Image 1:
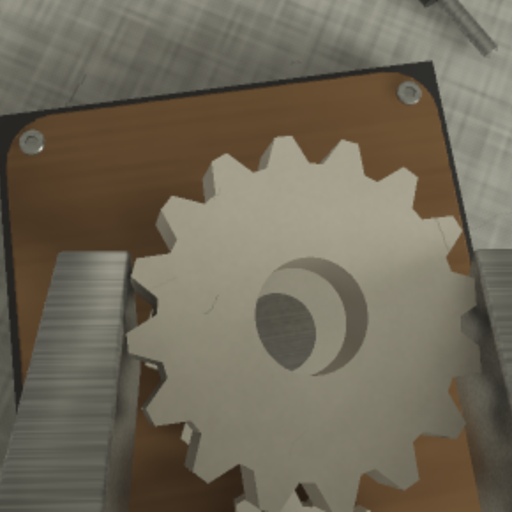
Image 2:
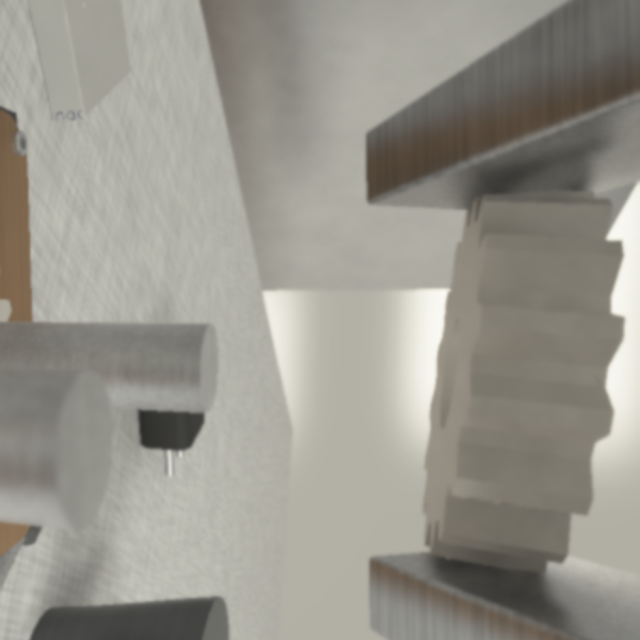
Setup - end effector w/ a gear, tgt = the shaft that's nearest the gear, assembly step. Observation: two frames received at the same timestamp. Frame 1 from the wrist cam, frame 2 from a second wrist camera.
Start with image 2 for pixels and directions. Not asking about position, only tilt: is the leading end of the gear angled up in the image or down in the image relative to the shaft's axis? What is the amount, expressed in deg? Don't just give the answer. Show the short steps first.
Leading end at [449, 374]
10 mm back along its center line: [551, 384]
If it were straight, that would be at [551, 377]
The difference has a component of 7.8 px down in the image
At about 9.25 px/mm, that's 7.8 / 9.25 = 0.8 mm
Its back end leans asin(0.8 / 10) = 5° that way, so its leading end points up in the image
Final answer: 5 degrees up
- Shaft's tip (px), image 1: [277, 333]
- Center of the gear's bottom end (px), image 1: [294, 322]
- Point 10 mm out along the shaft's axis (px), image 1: [283, 328]
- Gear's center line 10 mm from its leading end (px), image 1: [310, 315]
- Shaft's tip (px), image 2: [209, 368]
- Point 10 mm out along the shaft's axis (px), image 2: [291, 370]
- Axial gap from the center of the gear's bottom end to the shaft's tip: 27.3 mm
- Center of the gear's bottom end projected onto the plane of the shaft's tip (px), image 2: [209, 366]
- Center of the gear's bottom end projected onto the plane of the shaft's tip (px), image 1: [276, 336]
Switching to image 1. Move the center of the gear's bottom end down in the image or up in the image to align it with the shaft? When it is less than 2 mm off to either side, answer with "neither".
neither
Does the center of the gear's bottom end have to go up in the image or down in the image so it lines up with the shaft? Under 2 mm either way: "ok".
ok
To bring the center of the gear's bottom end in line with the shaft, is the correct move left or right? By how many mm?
0.2 mm right
